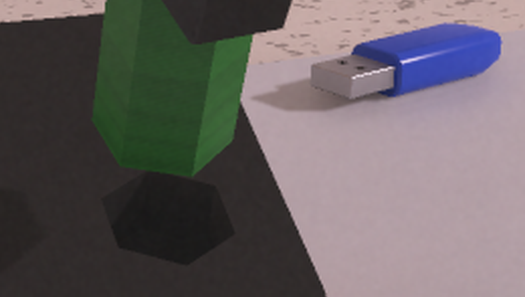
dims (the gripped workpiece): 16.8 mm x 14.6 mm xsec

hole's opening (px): (168, 216)
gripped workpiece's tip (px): (162, 130)
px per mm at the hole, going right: 8.1
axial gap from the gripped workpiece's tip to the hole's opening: 12.8 mm
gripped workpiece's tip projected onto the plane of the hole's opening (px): (149, 209)
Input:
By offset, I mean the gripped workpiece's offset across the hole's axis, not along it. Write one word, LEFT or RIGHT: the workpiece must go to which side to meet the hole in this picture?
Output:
RIGHT
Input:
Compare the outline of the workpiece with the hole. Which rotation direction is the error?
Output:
Counterclockwise
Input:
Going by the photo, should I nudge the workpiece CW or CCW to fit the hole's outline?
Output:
Nudge it 9° CW.
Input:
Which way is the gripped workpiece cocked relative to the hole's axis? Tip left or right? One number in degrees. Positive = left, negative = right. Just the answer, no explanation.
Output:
0
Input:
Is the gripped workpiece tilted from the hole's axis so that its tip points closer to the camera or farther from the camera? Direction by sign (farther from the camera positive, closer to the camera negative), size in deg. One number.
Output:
0
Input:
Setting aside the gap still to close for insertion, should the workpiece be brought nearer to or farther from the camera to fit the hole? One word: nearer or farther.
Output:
nearer
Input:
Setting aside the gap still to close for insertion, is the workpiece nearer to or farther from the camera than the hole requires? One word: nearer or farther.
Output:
farther
